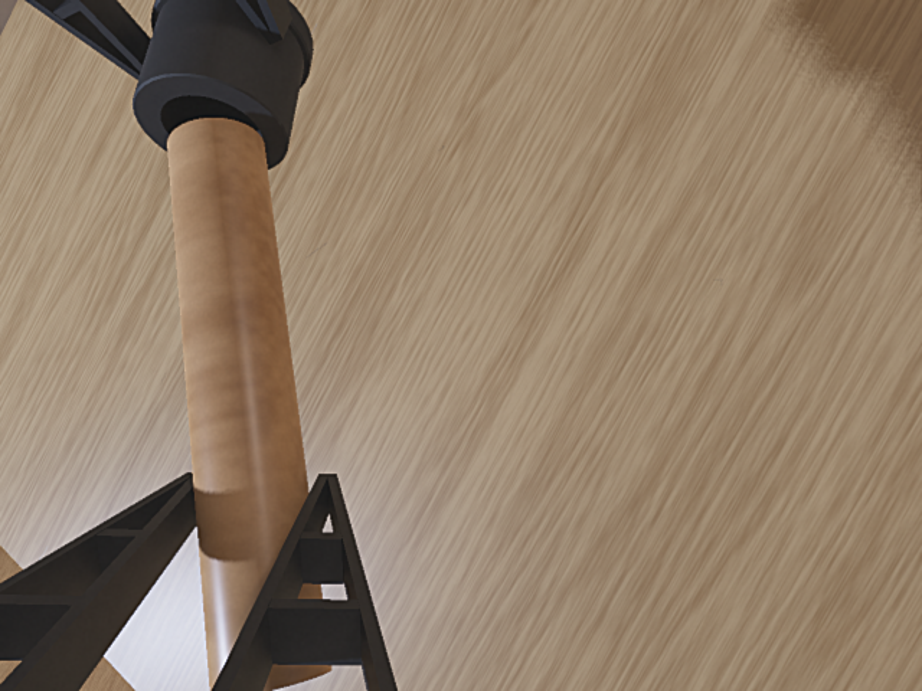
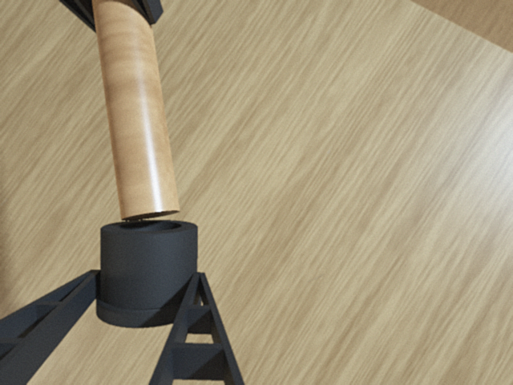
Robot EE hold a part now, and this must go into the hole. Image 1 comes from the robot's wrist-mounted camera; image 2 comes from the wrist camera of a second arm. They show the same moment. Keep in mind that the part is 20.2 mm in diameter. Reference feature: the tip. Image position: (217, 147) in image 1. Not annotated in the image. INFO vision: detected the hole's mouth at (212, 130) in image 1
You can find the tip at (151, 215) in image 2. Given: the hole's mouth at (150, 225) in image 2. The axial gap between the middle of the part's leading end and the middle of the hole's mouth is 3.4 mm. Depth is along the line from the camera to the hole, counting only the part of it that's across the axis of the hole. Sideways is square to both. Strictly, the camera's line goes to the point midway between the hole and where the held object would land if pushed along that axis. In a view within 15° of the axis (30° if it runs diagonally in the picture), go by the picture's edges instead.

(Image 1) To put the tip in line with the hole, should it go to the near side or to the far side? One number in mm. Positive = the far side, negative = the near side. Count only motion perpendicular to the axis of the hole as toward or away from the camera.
-0.8

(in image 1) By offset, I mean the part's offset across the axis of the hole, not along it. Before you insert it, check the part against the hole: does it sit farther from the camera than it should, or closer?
Farther
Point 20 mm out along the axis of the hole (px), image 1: (193, 207)
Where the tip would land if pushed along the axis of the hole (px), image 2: (151, 225)
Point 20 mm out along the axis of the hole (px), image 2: (150, 168)
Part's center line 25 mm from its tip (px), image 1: (227, 248)
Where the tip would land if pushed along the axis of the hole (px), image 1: (220, 135)
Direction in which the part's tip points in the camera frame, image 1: [-0.20, -0.93, 0.30]
